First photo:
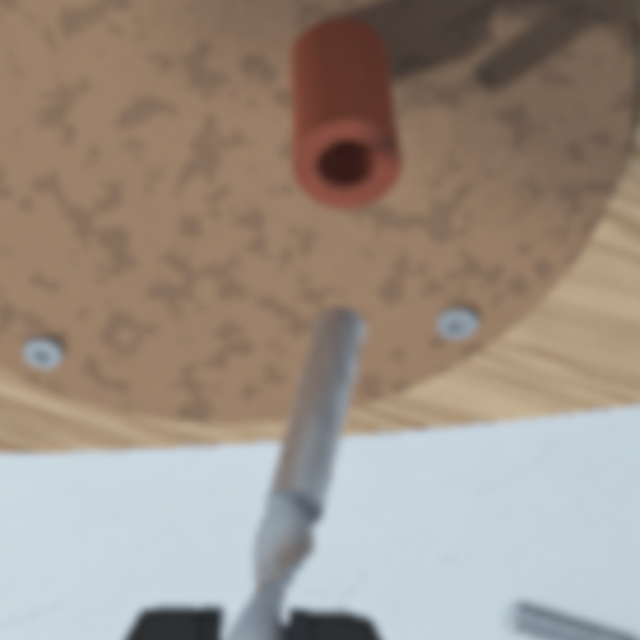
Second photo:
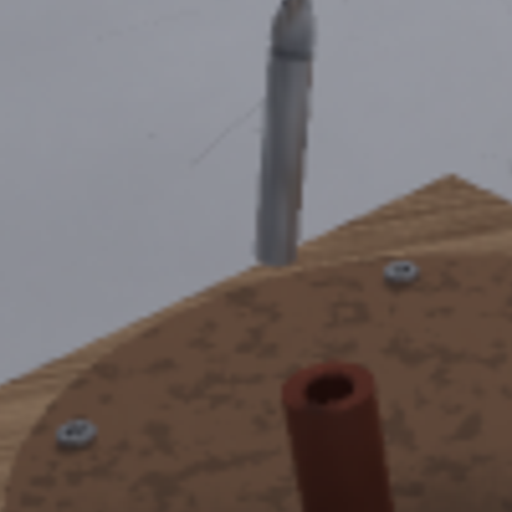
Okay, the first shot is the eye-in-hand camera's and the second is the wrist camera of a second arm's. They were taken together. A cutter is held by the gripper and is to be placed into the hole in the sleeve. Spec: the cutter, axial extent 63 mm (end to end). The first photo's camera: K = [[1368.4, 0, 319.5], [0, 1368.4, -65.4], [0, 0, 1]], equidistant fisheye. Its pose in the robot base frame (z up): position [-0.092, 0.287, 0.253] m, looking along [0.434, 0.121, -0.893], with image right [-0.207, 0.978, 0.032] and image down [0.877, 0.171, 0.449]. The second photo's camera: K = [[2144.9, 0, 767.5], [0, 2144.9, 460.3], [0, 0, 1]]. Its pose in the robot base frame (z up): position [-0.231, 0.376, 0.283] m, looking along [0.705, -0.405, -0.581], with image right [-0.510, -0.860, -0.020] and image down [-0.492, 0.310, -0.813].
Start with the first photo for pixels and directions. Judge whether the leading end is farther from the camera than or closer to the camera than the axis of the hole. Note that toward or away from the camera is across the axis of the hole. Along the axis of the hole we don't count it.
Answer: farther
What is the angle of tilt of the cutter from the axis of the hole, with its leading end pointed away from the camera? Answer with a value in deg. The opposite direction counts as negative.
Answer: 7
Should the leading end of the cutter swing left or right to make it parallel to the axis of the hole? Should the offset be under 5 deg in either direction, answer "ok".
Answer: left
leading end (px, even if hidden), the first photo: (341, 323)
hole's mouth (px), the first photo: (347, 165)
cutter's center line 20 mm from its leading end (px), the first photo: (309, 451)
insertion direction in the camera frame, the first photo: [-0.03, -0.45, 0.89]
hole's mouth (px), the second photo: (327, 387)
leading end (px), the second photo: (275, 259)
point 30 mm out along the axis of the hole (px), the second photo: (292, 174)
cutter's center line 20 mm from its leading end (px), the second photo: (286, 113)
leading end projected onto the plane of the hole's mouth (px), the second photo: (291, 351)
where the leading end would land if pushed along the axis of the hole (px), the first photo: (335, 240)
